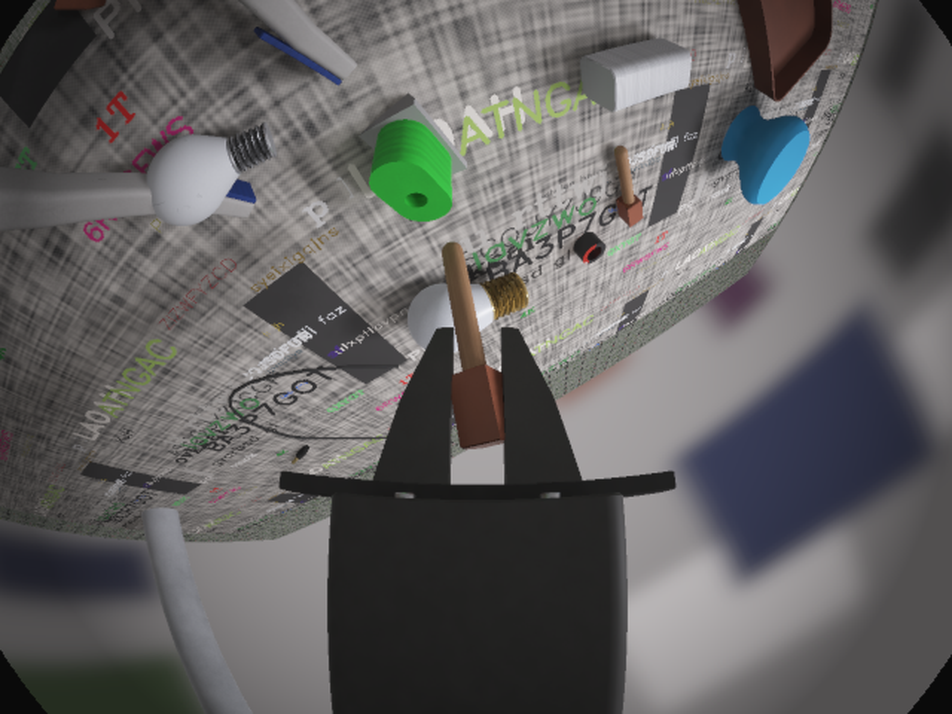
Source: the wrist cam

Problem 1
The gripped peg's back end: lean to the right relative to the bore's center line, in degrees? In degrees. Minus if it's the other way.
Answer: 7

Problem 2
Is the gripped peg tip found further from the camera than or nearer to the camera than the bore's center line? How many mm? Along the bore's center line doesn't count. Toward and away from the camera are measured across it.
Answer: further, 12.2 mm

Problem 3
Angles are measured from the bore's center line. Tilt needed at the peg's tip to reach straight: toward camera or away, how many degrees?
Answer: Toward, 6°
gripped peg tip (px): [450, 244]
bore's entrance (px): [416, 200]
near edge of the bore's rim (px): [415, 192]
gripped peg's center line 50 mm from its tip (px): [473, 362]
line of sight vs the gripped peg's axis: 52°
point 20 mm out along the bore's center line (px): [414, 243]
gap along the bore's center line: 12.6 mm
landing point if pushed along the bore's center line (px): [450, 219]
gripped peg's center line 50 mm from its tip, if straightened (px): [454, 368]
